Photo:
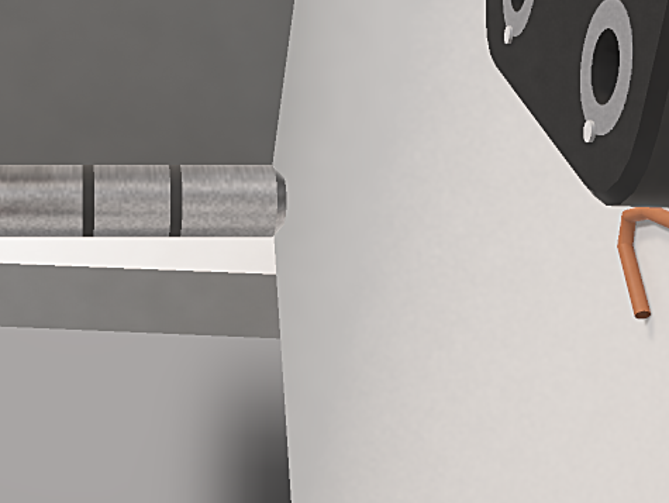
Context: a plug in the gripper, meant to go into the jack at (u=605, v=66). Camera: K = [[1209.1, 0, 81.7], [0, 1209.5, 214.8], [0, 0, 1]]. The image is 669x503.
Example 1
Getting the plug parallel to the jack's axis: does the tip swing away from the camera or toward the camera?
Toward
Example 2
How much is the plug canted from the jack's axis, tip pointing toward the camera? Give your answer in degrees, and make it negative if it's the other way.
-3.3
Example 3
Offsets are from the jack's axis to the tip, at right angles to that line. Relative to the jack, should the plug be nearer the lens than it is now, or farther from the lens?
Farther
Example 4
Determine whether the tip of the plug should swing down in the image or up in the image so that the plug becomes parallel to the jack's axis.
Down
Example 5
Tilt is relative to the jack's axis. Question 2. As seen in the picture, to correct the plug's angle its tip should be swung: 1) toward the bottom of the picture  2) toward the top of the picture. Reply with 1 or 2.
1
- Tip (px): [282, 201]
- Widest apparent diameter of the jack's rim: 77 px
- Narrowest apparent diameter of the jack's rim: 28 px
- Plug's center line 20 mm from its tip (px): [53, 201]
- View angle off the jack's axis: 70.1 deg
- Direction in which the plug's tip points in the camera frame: [1.00, 0.00, 0.00]
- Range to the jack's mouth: 11.9 cm
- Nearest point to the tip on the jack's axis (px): [282, 56]
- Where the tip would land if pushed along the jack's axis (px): [617, 213]
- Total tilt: 3.8 deg
